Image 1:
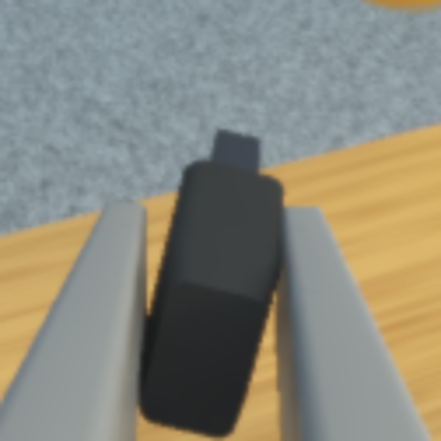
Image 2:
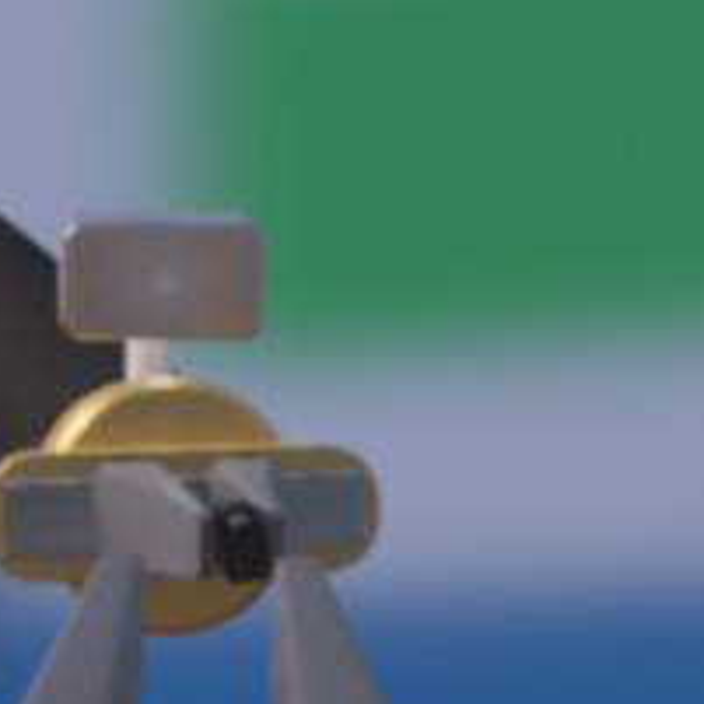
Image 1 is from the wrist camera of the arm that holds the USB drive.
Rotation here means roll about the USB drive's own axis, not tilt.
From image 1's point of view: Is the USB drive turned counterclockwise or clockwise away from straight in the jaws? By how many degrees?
clockwise, 12°
